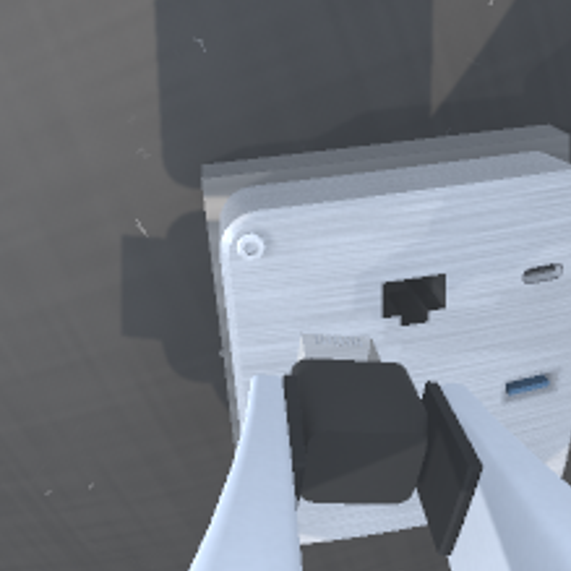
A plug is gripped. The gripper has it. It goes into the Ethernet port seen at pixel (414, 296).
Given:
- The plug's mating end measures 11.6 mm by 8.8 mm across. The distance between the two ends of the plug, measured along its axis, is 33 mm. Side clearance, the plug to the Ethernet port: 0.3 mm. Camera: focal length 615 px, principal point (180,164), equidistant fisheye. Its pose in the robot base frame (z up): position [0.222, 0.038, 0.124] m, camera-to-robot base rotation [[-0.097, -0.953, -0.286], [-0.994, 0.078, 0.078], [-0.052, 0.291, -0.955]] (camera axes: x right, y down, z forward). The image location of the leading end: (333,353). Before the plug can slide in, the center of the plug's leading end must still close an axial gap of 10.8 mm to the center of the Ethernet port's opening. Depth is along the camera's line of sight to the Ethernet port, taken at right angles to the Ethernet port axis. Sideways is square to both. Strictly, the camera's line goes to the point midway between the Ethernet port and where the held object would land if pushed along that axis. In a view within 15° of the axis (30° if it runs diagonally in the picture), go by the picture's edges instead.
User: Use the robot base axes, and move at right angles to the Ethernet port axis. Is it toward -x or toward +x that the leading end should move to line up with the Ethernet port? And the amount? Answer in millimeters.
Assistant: +x, 3.6 mm
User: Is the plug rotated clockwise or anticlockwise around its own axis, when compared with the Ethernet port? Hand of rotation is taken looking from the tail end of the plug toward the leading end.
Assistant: clockwise
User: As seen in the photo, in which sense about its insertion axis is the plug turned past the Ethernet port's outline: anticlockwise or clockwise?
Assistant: clockwise
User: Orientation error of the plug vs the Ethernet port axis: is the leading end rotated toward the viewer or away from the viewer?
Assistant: away
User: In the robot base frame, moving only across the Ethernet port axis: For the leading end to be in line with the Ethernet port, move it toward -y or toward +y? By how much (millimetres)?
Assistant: -y, 16.8 mm
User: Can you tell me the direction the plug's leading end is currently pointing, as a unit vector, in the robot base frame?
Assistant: [-0.16, -0.05, -0.99]
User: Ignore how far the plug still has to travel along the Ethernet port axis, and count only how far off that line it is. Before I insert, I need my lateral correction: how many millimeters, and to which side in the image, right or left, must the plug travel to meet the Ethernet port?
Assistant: 16.7 mm, right
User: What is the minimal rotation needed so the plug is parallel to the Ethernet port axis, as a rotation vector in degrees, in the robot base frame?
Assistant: [3, -4, 0]
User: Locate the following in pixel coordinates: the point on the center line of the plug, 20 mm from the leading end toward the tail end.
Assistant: (349,415)
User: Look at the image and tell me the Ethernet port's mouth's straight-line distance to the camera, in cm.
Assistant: 11.4 cm
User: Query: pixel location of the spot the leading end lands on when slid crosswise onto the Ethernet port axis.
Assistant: (432,322)
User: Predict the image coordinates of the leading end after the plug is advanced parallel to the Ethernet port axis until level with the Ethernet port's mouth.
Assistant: (323,323)
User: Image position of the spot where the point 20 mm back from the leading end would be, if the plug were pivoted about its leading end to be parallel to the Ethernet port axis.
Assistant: (356,423)
